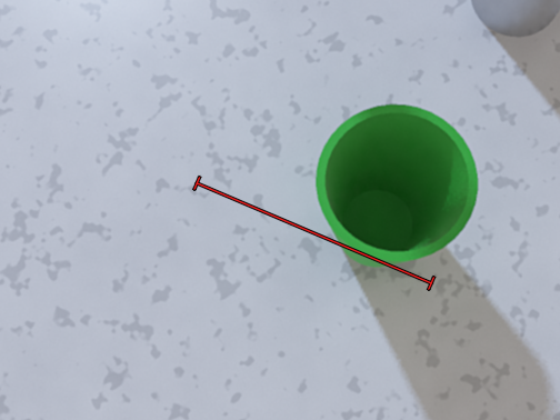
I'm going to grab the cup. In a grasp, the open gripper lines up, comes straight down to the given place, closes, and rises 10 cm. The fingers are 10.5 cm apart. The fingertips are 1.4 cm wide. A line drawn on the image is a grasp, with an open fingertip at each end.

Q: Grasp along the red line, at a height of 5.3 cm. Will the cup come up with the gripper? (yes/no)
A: no
